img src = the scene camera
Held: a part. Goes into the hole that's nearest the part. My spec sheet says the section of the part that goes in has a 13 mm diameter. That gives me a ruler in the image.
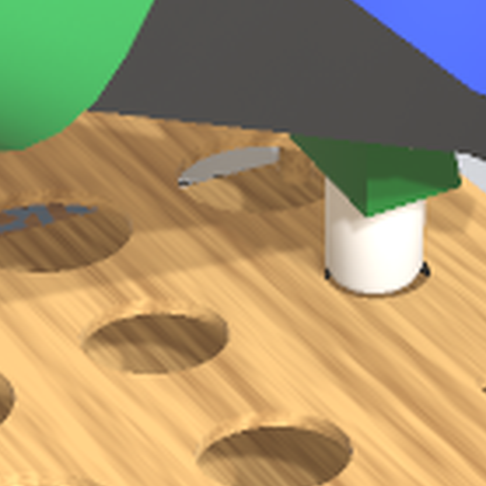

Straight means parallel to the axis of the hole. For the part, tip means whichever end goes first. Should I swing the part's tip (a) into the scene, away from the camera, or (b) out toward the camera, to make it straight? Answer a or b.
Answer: b
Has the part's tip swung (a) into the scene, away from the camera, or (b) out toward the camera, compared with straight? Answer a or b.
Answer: a
